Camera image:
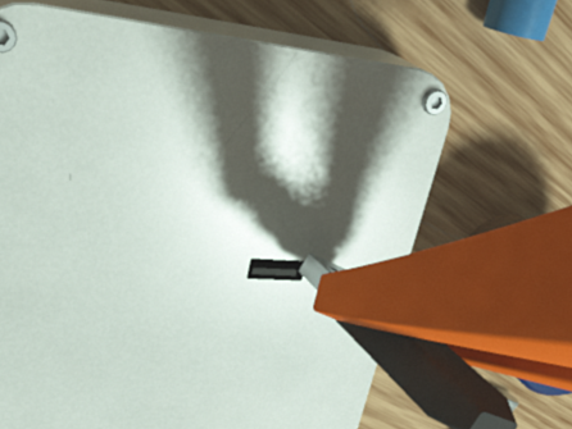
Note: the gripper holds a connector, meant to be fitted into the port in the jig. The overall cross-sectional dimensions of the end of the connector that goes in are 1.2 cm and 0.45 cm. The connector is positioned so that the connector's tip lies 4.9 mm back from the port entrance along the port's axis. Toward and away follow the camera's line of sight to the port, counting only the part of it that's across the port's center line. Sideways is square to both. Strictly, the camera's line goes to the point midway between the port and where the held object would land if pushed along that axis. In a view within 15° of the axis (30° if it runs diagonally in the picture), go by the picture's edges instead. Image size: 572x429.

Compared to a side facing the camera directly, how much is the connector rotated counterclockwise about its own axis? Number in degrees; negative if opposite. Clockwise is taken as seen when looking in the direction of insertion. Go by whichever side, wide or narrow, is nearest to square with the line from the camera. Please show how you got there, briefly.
Across its tip, its midline runs from (320, 281) to (331, 262)
Square to the camera, that would run from (318, 279) to (333, 263)
So it's rolled about 16° counterclockwise
Final answer: 16
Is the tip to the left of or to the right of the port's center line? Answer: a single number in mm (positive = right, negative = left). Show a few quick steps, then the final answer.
Tip at (325, 271), port at (276, 269)
Gap along the axis ≈ 4.9 mm
Pushed straight in, it lands at (317, 261)
Its miss has a component of 37.2 px right
Scale that way ≈ 4.91 px/mm
Offset = 37.2 / 4.91 = 7.6 mm
Final answer: 7.6
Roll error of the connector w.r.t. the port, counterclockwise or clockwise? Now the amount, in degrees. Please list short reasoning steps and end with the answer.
Across its tip, its midline runs from (320, 281) to (331, 262)
Matched to the port, that would run from (323, 281) to (328, 261)
So it's rolled about 21° clockwise
Final answer: Clockwise, 21 degrees
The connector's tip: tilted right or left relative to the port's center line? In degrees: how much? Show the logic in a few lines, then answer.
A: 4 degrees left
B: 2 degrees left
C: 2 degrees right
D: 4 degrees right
Tip at (325, 271)
50 mm back along its center line: (476, 414)
If it were straight, that would be at (450, 422)
The difference has a component of 25.8 px right
At about 6.71 px/mm, that's 25.8 / 6.71 = 3.8 mm
Its rear end leans asin(3.8 / 50) = 4° that way, so its tip points left
Final answer: A
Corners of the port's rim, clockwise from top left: (250, 257), (306, 260), (301, 281), (246, 279)
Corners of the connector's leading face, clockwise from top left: (309, 252), (353, 271), (341, 290), (297, 271)
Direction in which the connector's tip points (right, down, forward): [-0.43, -0.46, 0.78]
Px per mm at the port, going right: 4.9
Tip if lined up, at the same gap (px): (284, 280)
